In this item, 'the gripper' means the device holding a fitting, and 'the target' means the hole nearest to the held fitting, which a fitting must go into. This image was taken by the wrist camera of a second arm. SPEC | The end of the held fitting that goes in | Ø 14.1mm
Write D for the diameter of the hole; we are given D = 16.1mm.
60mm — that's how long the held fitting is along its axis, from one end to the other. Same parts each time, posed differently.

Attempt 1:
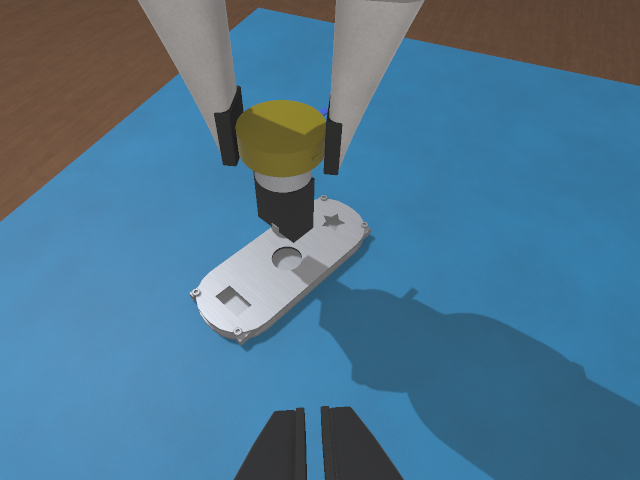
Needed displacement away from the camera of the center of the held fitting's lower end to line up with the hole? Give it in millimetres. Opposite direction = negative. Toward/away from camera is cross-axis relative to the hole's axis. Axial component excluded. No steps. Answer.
0.0
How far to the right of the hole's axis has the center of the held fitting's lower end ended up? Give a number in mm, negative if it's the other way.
0.0
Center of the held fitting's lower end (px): (285, 230)
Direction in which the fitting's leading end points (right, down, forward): [-0.03, 0.64, 0.77]

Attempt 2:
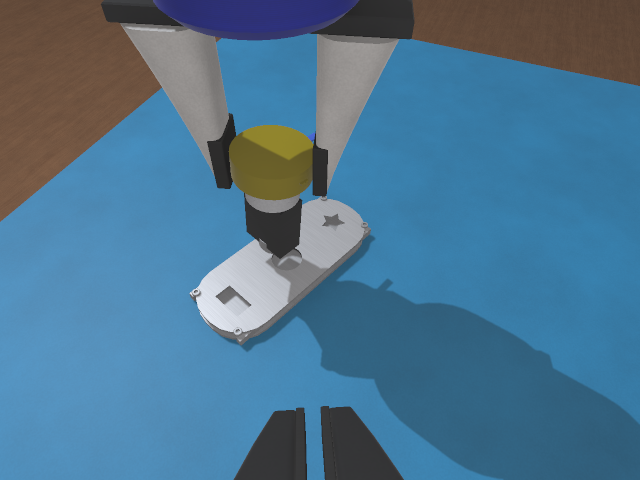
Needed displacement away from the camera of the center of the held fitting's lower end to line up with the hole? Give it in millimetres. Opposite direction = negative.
-1.0
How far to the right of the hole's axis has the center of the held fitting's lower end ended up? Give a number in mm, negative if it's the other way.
-6.9
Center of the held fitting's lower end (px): (272, 245)
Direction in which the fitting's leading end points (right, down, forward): [-0.08, 0.64, 0.76]

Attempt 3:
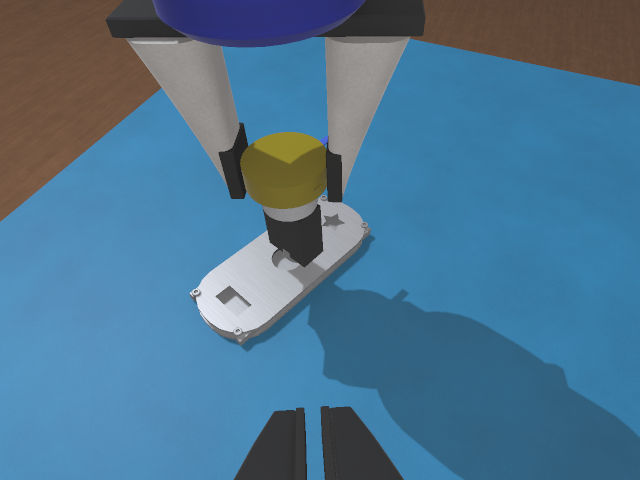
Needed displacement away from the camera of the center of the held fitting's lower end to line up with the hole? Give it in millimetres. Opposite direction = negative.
5.9
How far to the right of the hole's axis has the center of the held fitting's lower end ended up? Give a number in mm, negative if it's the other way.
5.3
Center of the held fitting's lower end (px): (297, 254)
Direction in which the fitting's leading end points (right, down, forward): [0.05, 0.65, 0.76]
